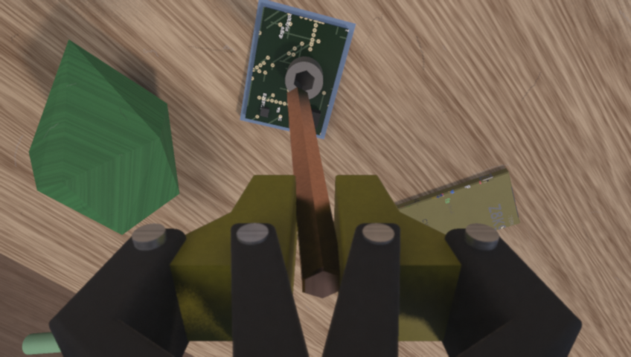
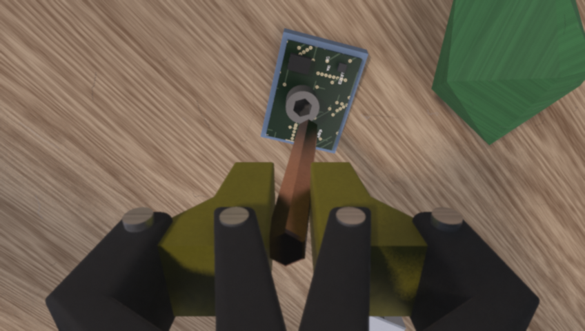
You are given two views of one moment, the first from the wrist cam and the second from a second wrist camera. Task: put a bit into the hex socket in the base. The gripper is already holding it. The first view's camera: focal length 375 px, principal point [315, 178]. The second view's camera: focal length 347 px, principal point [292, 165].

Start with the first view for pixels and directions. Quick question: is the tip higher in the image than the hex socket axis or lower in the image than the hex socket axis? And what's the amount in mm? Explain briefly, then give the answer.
Tip at [297, 97], hex socket at [304, 81]
Gap along the axis ≈ 24.6 mm
Pushed straight in, it lands at [299, 79]
Its miss has a component of 1.3 px toward the top of the picture
Scale that way ≈ 2.5 px/mm
Offset = 1.3 / 2.5 = 0.5 mm
Final answer: Higher, 0.5 mm

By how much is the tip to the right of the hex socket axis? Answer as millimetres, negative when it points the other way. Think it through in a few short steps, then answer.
Tip at [297, 97], hex socket at [304, 81]
Gap along the axis ≈ 24.6 mm
Pushed straight in, it lands at [299, 79]
Its miss has a component of 4.2 px left
Scale that way ≈ 2.49 px/mm
Offset = 4.2 / 2.49 = 1.7 mm
Final answer: -1.7

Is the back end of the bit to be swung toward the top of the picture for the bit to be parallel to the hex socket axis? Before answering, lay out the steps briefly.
Tip at [297, 97]
50 mm back along its center line: [308, 181]
If it were straight, that would be at [288, 161]
The difference has a component of 21.0 px toward the bottom of the picture
At about 3.85 px/mm, that's 21.0 / 3.85 = 5.5 mm
Its back end leans asin(5.5 / 50) = 6° that way, so its tip points toward the top of the picture
Final answer: Yes

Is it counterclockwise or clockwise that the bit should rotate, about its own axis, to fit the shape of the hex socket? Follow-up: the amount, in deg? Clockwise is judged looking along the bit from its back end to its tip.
Clockwise, 14°

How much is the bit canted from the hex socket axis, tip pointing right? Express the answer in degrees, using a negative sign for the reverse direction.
-5

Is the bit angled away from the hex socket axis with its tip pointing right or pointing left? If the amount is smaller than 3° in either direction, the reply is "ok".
Left
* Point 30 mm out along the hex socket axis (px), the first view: [301, 103]
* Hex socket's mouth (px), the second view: [302, 107]
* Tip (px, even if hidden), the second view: [308, 128]
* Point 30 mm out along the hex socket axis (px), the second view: [304, 133]
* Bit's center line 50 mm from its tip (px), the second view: [298, 180]
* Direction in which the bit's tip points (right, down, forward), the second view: [0.09, -0.36, 0.93]
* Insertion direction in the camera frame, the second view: [0.00, -0.46, 0.89]
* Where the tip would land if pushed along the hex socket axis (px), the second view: [306, 108]
